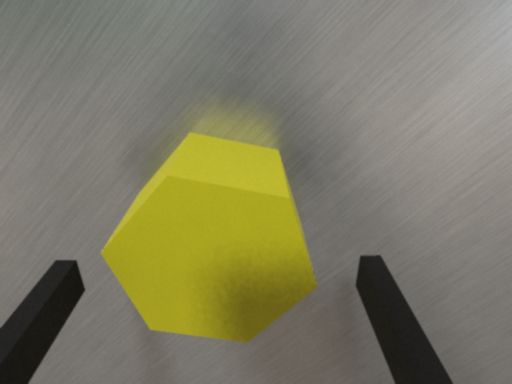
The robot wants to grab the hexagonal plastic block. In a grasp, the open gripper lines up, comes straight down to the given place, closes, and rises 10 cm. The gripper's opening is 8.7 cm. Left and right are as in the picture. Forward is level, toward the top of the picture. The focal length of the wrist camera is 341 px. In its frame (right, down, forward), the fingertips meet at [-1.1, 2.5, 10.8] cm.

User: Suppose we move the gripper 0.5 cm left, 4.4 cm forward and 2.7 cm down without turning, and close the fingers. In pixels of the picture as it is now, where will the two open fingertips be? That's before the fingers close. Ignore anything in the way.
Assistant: [73, 113] and [337, 111]

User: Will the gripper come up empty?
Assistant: Yes.
